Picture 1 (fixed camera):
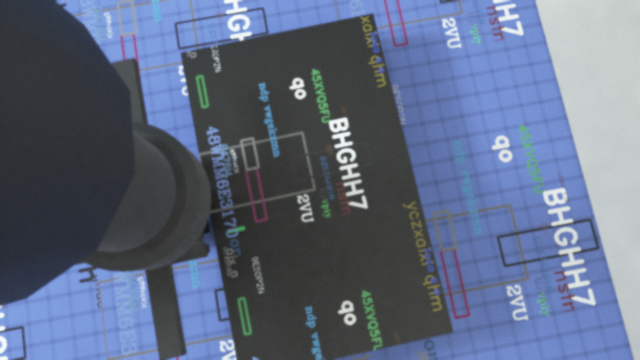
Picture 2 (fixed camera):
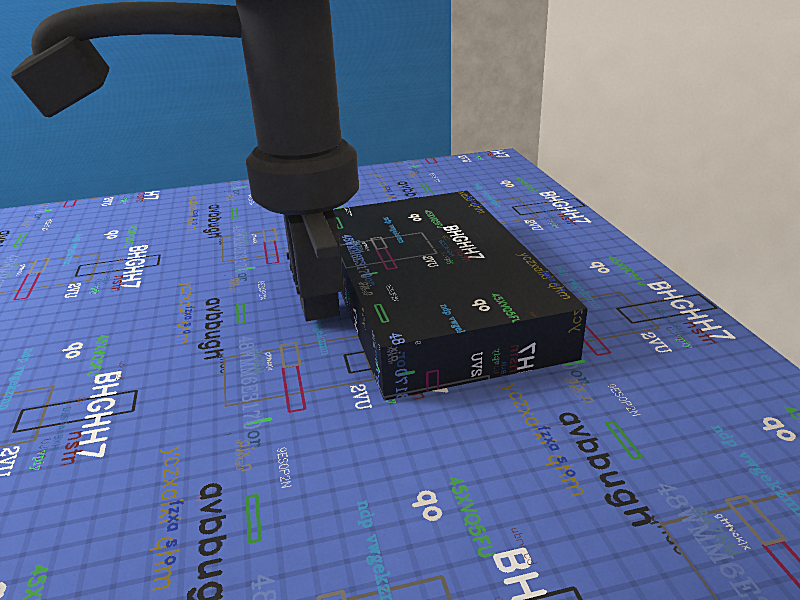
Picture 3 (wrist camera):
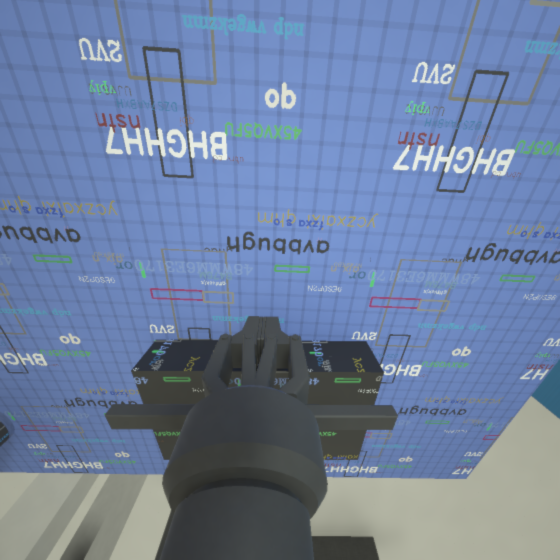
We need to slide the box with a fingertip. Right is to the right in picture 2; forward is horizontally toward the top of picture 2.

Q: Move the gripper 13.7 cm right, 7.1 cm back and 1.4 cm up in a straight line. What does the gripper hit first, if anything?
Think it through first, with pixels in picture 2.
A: Path of the gripper's tip: [319, 308] to [578, 349]
Height above the table: 0.6 cm to 2.0 cm
After 0.6 cm, a finger hits the box at [348, 275].
Answer: The box
